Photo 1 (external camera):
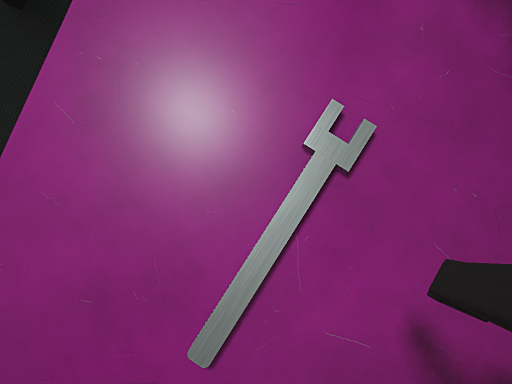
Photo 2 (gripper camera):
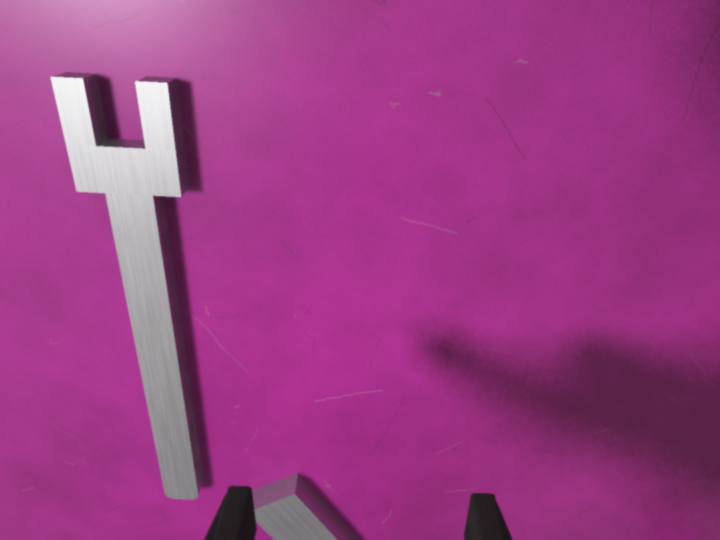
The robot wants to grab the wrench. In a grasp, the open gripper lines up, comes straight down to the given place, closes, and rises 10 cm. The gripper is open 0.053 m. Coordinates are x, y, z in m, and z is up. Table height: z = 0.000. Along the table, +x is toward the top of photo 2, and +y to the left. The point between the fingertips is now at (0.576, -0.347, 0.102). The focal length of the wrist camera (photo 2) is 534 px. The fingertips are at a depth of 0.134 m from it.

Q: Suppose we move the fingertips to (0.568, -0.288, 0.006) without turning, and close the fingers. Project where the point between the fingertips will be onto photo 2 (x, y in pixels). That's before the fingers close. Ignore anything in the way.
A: (223, 316)

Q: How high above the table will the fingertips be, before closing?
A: 0.006 m

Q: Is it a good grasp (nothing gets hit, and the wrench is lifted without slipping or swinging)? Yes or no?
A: No

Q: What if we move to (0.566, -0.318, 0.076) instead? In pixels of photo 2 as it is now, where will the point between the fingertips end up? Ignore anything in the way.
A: (266, 454)
